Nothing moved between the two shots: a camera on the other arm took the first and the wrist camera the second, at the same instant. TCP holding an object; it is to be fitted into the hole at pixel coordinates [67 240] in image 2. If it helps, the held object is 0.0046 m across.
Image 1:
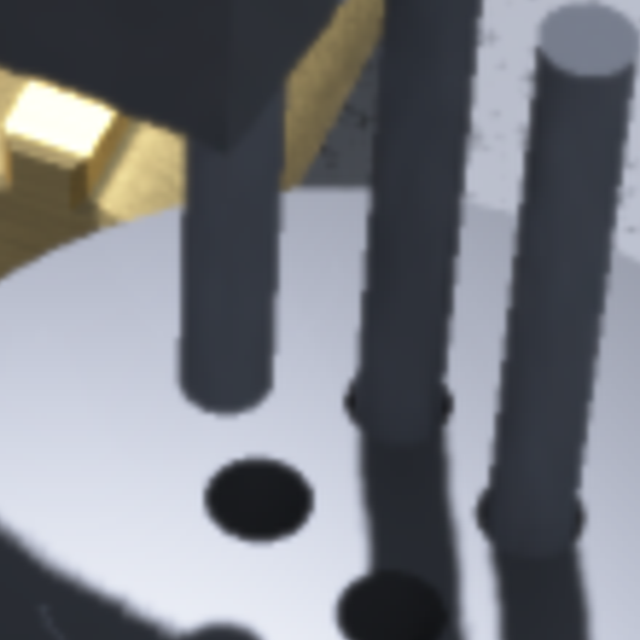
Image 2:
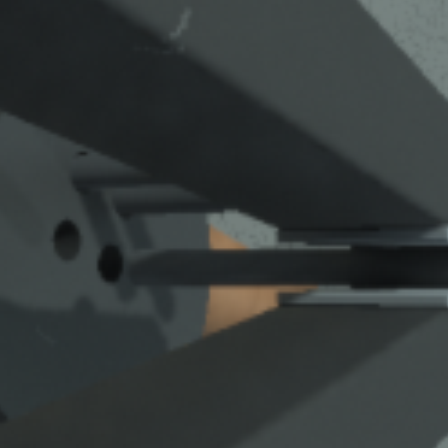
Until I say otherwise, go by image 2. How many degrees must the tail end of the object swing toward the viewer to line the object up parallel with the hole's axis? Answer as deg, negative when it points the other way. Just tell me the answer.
0

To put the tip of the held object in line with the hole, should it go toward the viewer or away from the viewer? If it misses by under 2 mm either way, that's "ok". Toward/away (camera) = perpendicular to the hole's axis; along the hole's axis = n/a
ok

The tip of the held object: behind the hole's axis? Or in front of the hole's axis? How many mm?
0.3 mm in front

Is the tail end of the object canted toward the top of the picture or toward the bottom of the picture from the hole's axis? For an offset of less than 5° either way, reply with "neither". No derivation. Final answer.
neither
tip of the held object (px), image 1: [225, 378]
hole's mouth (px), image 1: [258, 499]
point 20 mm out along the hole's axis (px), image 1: [272, 230]
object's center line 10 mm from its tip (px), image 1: [230, 236]
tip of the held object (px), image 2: [138, 268]
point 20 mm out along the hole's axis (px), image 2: [184, 238]
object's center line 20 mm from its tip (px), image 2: [270, 267]
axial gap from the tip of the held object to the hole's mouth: 12.9 mm
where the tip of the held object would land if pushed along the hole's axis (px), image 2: [66, 268]
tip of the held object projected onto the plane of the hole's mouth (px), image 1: [218, 547]

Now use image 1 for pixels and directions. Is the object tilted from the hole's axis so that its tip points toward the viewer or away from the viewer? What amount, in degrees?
0°
